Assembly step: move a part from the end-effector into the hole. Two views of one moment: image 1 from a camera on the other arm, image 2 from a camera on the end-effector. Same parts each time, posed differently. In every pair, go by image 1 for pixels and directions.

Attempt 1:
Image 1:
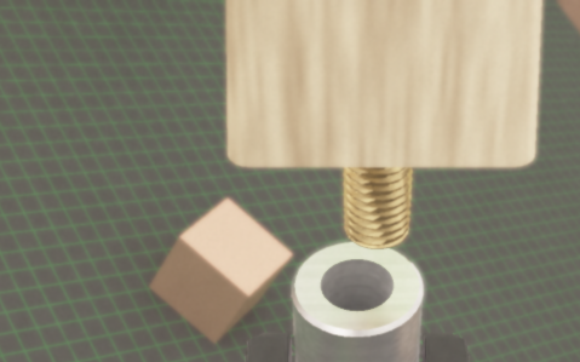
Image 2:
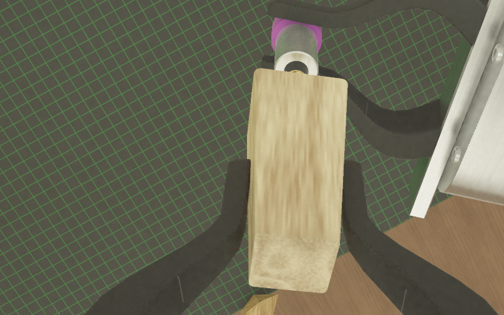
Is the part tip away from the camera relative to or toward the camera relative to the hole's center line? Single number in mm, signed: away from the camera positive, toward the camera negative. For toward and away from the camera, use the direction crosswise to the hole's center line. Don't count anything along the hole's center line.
0.3

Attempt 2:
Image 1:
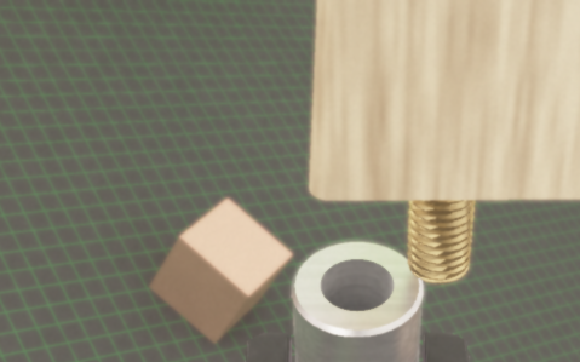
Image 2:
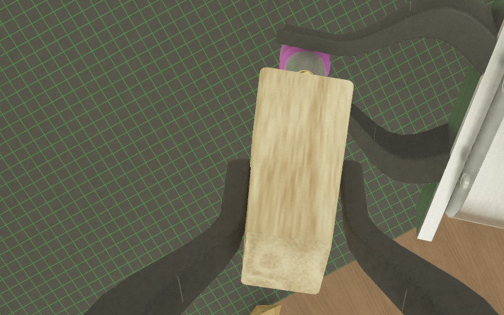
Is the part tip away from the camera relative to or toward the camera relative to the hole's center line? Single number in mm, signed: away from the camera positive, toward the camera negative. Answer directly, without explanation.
1.7

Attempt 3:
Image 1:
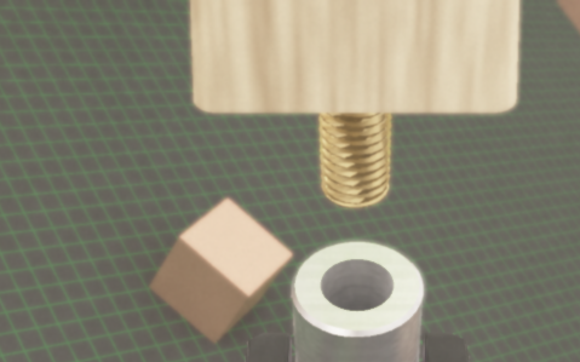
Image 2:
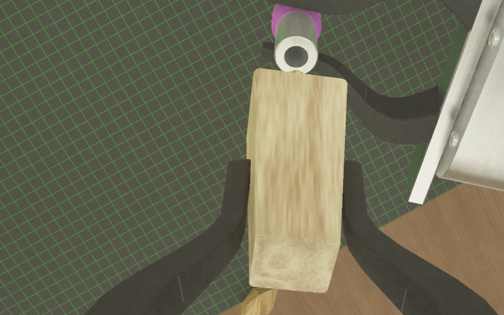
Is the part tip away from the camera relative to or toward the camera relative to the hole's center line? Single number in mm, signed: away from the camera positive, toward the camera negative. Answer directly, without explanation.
0.1

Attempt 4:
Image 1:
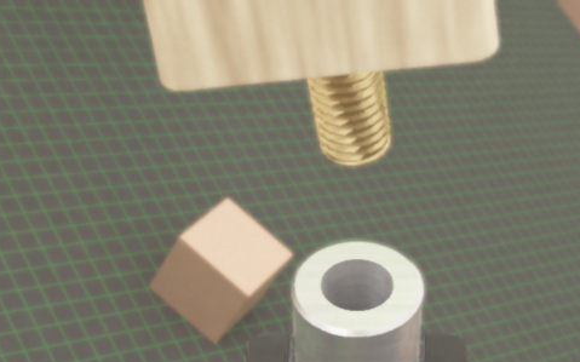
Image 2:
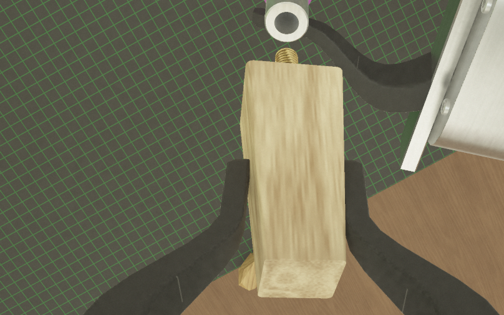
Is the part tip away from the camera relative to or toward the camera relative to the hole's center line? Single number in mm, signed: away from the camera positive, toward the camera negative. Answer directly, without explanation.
-0.2
